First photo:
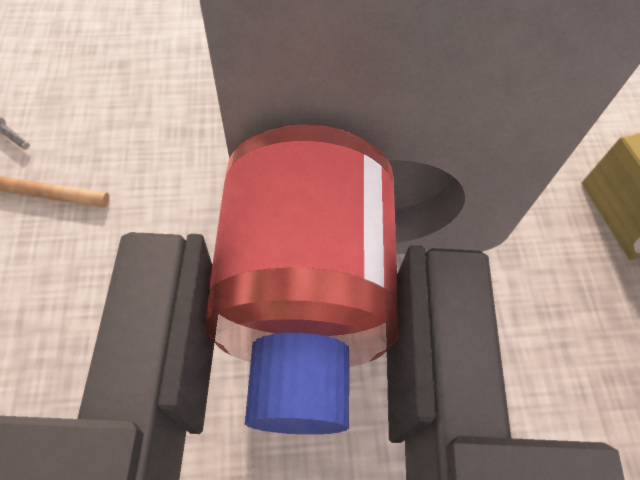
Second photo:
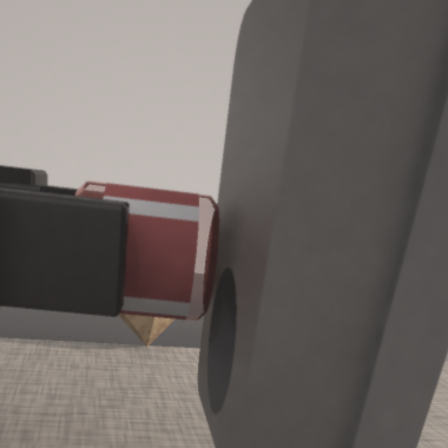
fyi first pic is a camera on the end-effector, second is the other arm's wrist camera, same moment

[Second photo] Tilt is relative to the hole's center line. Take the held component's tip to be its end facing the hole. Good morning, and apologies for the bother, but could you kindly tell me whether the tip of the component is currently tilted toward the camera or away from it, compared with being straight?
Toward

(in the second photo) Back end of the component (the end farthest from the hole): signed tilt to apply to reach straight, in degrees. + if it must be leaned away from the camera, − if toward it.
-2°

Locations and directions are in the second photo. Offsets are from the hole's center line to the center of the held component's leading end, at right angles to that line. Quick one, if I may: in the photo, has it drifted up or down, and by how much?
Up, 20 mm

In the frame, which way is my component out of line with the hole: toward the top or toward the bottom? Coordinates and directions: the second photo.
top

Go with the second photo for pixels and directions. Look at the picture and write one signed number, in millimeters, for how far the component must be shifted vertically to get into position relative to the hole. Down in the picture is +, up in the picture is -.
+20 mm

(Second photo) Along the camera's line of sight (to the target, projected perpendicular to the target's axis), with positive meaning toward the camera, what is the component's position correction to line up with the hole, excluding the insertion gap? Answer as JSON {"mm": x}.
{"mm": 13}

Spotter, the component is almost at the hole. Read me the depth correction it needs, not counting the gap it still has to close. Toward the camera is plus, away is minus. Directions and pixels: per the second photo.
+13 mm
